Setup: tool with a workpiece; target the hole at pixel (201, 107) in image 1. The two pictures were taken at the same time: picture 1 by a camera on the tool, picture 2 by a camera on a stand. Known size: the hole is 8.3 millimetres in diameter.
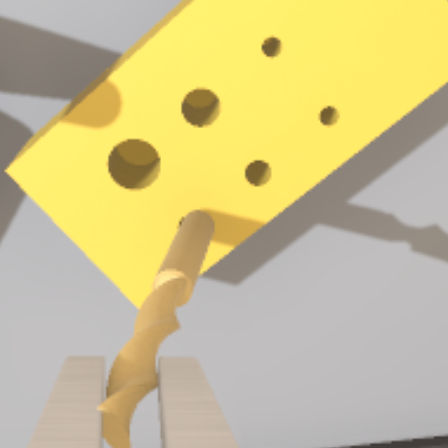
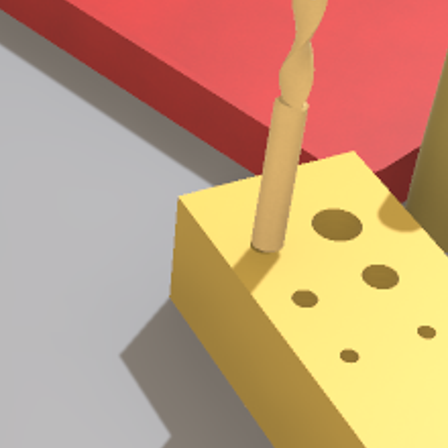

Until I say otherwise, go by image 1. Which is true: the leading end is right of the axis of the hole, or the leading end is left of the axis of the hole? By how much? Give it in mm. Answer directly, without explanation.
left, 1.6 mm
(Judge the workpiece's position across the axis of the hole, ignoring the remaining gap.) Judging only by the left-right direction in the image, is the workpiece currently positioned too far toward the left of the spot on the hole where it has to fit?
Yes
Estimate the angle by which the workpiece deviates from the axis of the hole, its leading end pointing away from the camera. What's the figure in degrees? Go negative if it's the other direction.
+1.6
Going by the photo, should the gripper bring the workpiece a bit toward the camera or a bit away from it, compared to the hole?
A bit toward the camera, 25.8 mm.
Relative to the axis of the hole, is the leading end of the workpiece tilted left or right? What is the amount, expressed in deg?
right, 8.1 degrees
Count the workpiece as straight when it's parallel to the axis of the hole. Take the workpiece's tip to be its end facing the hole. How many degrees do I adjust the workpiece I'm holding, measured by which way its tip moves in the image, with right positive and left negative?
-8.1°
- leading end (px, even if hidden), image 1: [198, 225]
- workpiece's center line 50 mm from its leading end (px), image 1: [157, 323]
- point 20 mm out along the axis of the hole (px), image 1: [202, 129]
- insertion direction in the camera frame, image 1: [0.06, -0.34, 0.94]
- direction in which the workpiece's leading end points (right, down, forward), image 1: [0.20, -0.31, 0.93]
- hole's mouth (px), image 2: [380, 276]
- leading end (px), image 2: [266, 245]
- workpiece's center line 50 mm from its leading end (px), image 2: [301, 44]
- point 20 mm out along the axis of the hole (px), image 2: [392, 206]
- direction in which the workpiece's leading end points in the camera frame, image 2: [-0.13, 0.87, 0.48]
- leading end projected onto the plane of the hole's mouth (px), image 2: [266, 250]
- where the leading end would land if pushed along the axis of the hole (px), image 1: [198, 222]
